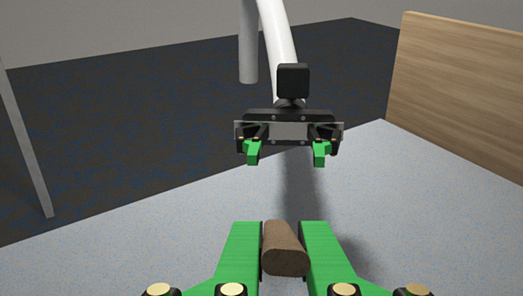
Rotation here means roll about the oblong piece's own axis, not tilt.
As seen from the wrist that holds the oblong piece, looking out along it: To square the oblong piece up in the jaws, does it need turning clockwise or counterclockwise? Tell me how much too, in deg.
4 degrees counterclockwise
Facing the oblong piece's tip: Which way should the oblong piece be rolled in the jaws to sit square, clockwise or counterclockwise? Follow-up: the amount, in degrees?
4 degrees clockwise
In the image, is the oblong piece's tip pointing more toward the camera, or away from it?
away
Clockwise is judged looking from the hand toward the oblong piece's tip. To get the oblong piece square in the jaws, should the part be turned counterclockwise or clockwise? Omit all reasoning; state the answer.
counterclockwise
